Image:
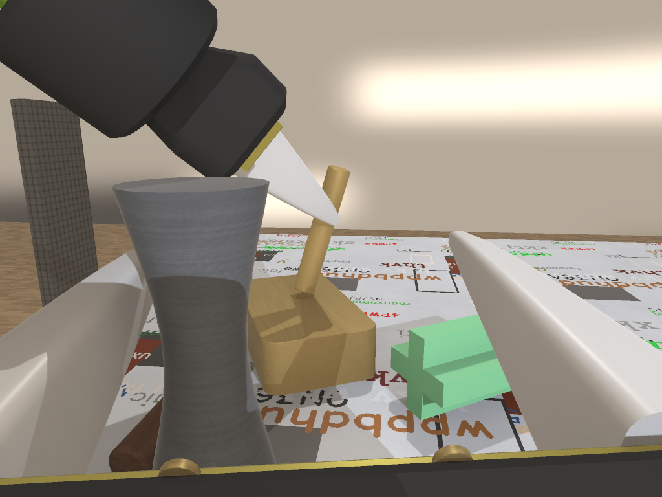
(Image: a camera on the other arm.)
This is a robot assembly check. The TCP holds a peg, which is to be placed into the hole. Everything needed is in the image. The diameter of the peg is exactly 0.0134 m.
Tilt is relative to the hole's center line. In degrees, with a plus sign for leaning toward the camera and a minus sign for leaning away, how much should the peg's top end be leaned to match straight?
-4°
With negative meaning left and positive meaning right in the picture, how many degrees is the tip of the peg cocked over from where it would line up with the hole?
-16°
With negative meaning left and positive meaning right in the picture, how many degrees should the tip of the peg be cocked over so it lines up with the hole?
16°
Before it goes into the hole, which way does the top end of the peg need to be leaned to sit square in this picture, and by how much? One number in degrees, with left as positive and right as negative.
16°
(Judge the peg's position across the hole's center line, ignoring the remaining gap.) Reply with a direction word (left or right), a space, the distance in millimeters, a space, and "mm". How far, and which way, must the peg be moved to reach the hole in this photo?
left 1.3 mm
